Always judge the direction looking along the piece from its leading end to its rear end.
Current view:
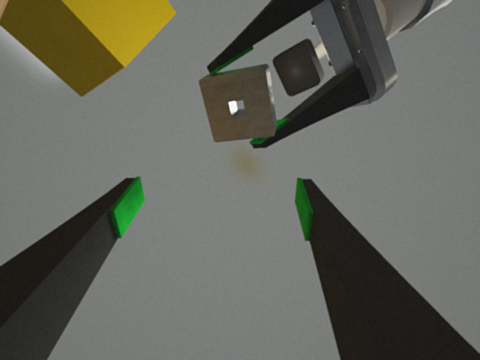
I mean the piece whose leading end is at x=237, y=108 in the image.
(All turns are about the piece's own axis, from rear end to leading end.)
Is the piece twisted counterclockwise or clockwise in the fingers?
clockwise
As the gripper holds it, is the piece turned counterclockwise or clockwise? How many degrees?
clockwise, 19°
